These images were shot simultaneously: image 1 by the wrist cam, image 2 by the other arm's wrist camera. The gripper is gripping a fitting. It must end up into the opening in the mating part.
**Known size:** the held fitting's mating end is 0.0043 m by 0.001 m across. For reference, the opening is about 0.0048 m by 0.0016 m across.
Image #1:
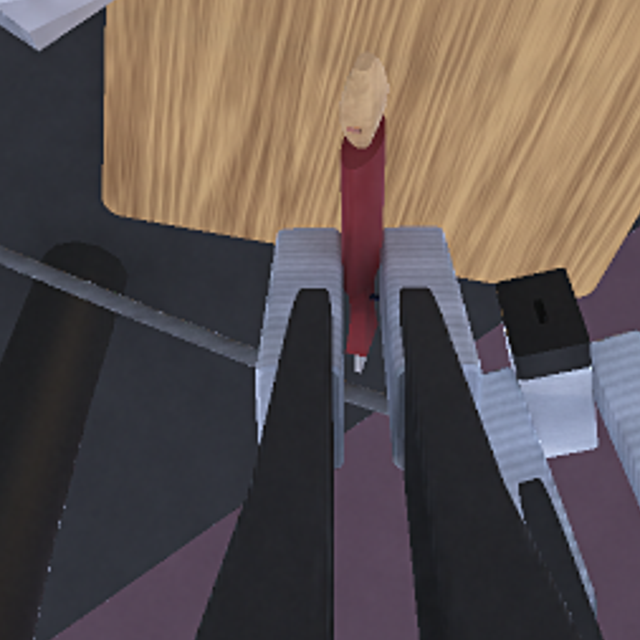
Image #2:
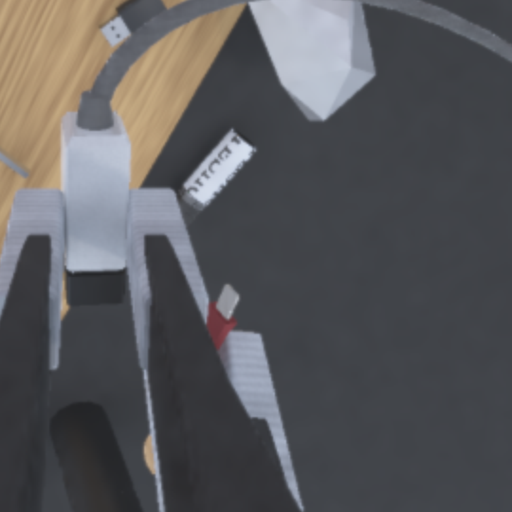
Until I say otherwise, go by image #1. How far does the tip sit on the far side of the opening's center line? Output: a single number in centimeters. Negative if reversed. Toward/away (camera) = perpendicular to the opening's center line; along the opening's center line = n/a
-0.17

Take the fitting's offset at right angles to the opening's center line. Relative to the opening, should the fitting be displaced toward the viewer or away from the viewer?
Away from the viewer

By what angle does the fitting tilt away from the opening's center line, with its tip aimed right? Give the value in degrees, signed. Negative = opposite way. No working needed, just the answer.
-13.9

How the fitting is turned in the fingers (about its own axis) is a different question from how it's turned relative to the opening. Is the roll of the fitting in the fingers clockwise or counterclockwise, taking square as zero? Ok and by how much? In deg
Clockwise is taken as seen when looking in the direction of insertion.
Can't tell exactly from this view: somewhere between 23.0° clockwise and 5.0° counterclockwise. A closer look or another angle would help.

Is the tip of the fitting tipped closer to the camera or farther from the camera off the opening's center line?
Closer

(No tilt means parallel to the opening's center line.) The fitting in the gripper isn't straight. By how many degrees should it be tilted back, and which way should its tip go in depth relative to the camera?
2.5°, tip away from the camera

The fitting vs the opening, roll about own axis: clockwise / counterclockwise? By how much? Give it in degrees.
Can't tell exactly from this view: somewhere between 44.0° clockwise and 16.0° clockwise. A closer look or another angle would help.
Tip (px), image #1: (361, 362)
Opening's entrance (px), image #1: (540, 311)
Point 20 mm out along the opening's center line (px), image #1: (529, 234)
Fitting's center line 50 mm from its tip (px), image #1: (363, 124)
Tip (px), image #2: (232, 290)
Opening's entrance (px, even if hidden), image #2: (92, 282)
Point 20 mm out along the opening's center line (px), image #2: (91, 353)
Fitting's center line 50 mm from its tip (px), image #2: (163, 442)
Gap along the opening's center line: 0.13 cm
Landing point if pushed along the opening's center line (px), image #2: (233, 285)
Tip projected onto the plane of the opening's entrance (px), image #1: (363, 366)
